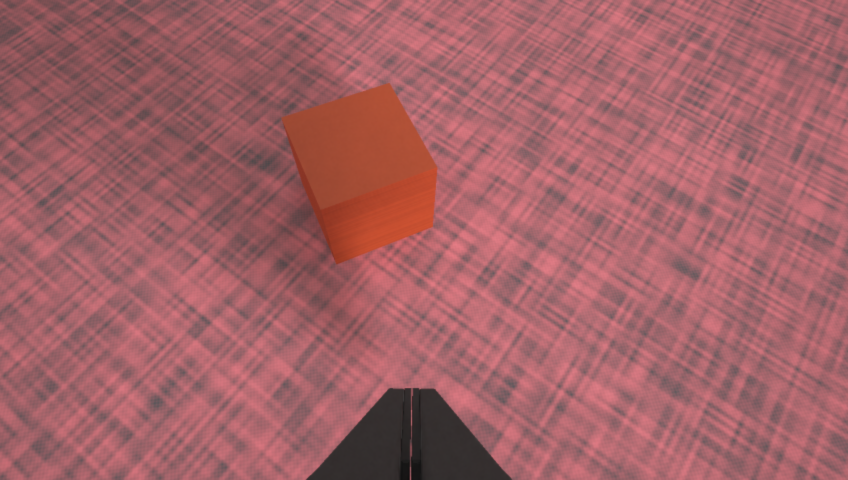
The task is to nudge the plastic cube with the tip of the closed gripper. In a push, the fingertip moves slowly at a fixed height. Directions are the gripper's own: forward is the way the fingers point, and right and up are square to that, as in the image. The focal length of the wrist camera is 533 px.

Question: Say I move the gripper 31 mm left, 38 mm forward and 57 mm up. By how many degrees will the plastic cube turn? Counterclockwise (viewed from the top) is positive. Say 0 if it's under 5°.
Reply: -38

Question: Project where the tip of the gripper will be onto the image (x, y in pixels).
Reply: (319, 193)

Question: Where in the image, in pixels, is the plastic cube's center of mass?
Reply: (362, 176)

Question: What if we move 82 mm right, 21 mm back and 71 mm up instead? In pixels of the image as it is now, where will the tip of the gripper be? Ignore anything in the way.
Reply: (799, 141)

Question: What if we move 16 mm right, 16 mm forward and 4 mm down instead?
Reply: (465, 403)
